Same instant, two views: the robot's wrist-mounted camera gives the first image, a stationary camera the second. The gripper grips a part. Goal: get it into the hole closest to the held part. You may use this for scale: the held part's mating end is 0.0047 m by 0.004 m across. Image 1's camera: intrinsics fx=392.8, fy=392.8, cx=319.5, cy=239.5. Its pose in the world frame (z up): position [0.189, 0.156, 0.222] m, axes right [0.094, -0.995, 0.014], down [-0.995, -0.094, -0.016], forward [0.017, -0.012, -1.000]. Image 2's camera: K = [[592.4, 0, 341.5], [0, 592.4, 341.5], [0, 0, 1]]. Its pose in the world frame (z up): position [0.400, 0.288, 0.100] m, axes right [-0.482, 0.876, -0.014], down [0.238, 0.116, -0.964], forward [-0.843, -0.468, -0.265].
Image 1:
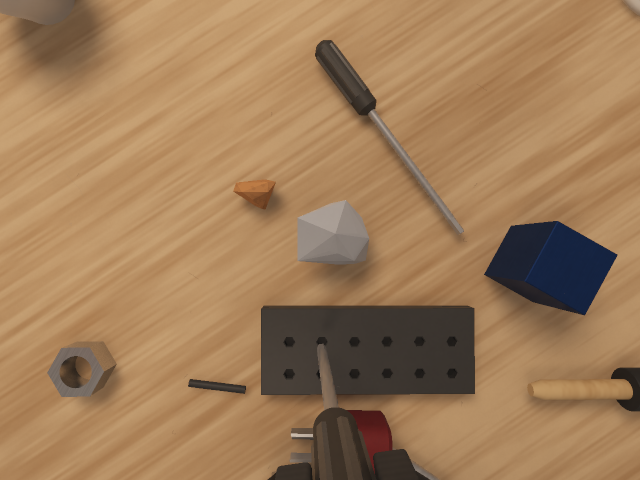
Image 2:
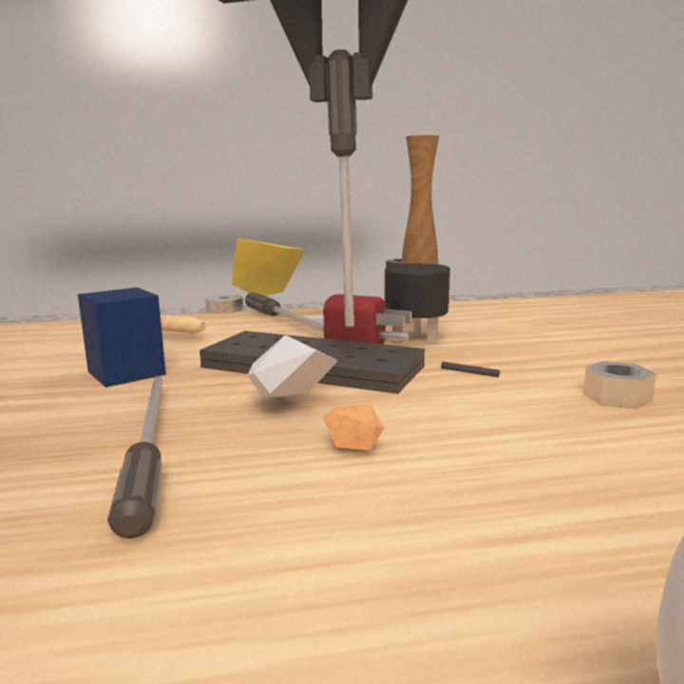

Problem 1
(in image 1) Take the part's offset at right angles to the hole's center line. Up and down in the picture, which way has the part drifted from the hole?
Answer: Up
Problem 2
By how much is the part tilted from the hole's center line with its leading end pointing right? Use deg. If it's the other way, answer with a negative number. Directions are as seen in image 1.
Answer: -2
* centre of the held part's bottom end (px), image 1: [321, 347]
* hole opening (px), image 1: [322, 342]
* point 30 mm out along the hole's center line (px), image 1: [323, 358]
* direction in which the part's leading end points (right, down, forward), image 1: [-0.04, 0.01, 1.00]
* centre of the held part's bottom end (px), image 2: [349, 326]
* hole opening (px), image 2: [349, 356]
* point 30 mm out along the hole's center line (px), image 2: [349, 299]
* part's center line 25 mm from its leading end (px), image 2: [347, 277]
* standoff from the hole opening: 16.6 mm
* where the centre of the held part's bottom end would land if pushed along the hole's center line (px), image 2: [349, 356]
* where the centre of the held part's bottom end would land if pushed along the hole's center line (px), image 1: [320, 339]
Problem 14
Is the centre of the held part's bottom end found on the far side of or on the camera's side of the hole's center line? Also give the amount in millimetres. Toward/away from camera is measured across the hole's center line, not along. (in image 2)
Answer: 1.4 mm to the camera's side
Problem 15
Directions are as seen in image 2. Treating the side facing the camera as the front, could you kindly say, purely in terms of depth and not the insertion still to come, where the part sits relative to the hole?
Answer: In front of it
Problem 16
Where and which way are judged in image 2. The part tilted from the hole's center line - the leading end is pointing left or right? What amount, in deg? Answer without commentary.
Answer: 1° right
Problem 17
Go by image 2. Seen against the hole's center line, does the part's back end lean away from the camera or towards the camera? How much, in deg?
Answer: 1° away
